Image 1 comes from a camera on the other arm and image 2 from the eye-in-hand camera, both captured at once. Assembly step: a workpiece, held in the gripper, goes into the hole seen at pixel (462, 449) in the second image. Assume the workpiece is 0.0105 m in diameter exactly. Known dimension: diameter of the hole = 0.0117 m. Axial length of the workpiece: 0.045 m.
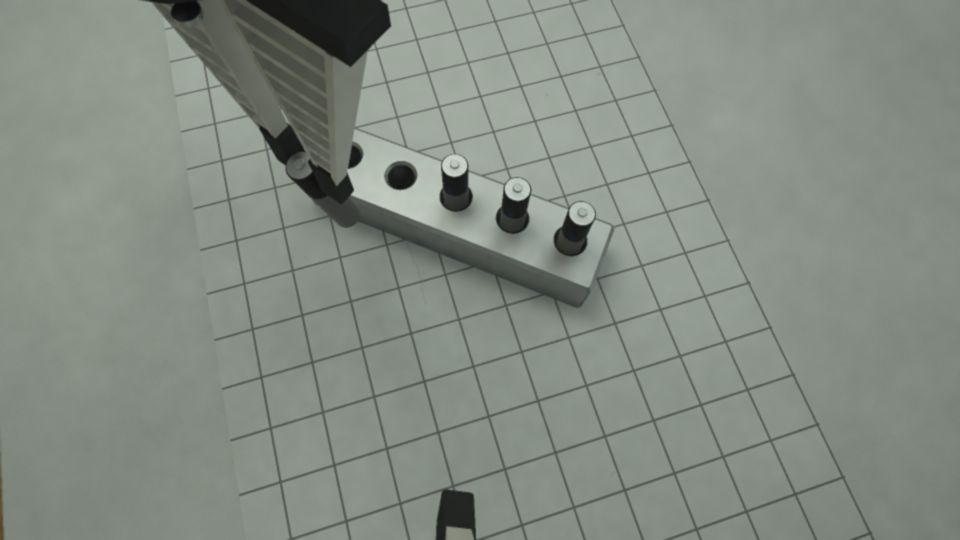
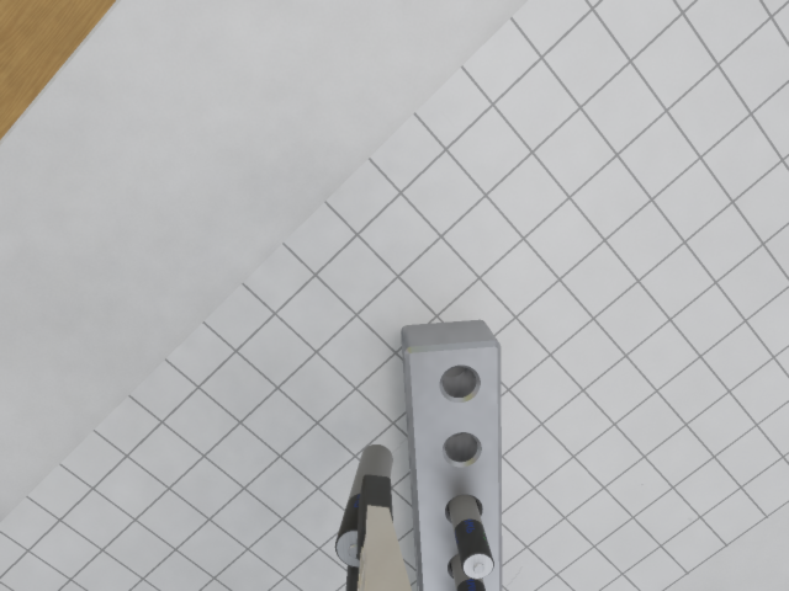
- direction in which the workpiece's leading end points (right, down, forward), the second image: [0.08, -0.16, 0.98]
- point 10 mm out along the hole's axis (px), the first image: [398, 163]
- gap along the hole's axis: 12.2 mm
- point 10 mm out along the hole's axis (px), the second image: [467, 466]
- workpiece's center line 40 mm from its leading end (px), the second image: [358, 538]
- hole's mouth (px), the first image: [400, 175]
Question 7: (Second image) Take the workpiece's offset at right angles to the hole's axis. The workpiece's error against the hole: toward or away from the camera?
Toward
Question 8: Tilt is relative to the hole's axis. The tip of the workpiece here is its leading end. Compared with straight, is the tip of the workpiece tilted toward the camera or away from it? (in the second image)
The tip is tilted 7° away from the camera.
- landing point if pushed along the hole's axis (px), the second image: [376, 438]
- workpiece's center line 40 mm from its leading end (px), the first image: [305, 170]
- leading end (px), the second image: [377, 458]
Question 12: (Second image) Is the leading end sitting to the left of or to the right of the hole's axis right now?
left
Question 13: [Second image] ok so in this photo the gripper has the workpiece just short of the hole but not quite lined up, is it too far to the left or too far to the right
too far to the left
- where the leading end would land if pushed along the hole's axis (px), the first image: [353, 228]
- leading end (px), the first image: [347, 215]
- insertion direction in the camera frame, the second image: [-0.04, -0.27, 0.96]
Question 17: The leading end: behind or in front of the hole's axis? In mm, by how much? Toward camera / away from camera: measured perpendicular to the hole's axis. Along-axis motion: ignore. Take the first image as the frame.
in front, 17.2 mm
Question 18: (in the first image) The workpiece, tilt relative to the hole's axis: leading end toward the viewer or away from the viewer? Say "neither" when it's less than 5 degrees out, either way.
neither
